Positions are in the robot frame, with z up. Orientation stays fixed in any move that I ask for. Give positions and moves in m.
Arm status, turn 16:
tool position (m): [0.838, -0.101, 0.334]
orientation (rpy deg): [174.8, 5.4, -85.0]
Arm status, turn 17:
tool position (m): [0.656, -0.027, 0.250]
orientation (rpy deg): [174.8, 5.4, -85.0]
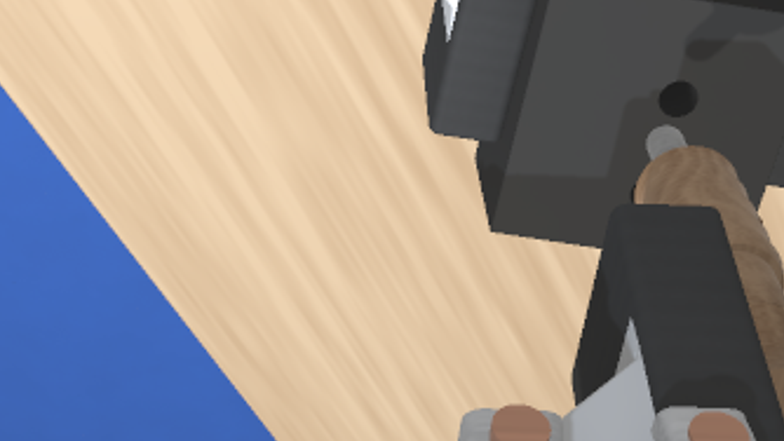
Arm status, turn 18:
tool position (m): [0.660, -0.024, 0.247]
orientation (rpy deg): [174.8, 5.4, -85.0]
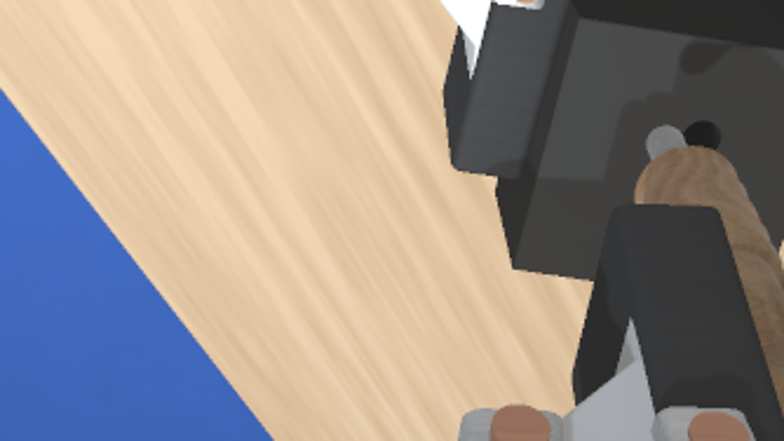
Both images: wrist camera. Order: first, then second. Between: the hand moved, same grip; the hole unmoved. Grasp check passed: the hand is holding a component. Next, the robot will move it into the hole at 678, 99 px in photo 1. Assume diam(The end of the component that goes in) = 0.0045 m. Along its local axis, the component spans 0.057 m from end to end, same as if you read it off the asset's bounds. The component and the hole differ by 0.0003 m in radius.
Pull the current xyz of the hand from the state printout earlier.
[0.660, -0.024, 0.247]

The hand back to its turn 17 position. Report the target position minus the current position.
[-0.004, -0.003, 0.003]
